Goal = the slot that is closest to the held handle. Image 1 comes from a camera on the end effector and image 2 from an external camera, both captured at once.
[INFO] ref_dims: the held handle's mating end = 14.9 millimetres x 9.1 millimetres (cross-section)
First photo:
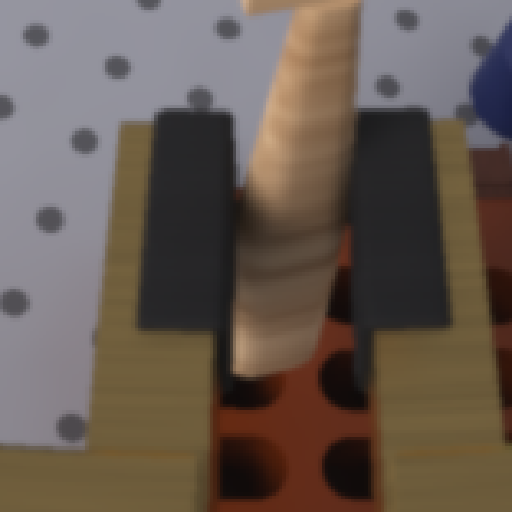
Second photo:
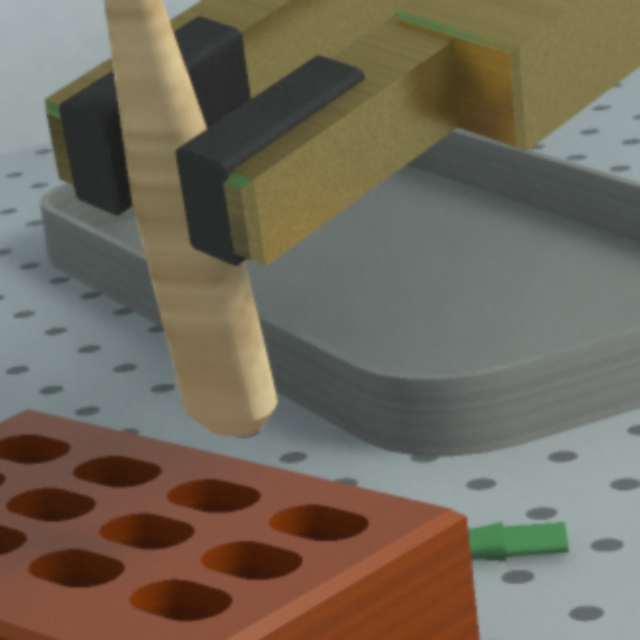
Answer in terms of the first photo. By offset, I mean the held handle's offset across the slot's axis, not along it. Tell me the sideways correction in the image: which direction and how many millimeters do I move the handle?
Left, 1.3 mm

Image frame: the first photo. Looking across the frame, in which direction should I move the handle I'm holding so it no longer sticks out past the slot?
To the left.

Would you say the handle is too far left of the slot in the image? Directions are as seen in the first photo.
No

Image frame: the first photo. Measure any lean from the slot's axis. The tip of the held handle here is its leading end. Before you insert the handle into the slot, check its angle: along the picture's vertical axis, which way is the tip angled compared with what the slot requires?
Down

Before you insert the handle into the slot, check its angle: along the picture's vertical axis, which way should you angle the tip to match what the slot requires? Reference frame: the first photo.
Up

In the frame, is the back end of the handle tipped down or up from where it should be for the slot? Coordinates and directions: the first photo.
up

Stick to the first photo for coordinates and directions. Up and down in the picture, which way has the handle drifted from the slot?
Down

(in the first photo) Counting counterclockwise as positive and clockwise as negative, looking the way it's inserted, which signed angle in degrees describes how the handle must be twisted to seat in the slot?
-16°

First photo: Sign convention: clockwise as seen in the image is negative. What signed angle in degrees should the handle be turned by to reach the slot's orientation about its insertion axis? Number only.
-16

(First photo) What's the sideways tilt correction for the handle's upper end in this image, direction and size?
Right, 6°

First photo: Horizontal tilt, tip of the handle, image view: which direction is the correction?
Left

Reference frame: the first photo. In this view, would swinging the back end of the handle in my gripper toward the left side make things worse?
Yes

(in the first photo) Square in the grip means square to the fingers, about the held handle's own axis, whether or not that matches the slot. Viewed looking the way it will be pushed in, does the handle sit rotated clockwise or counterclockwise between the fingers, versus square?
counterclockwise
